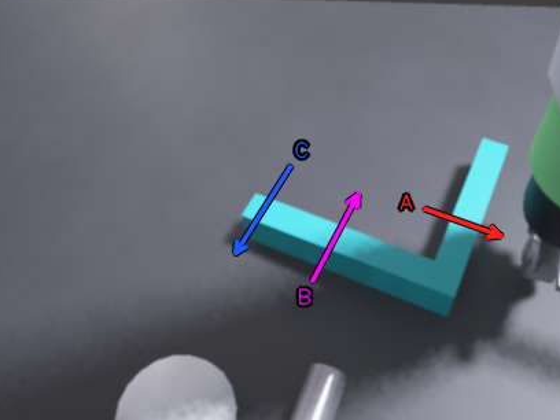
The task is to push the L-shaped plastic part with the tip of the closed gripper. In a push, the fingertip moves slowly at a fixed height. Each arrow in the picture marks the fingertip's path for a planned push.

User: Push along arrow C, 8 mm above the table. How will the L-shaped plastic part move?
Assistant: It slides, and turns counterclockwise by about 20° (seen from above).
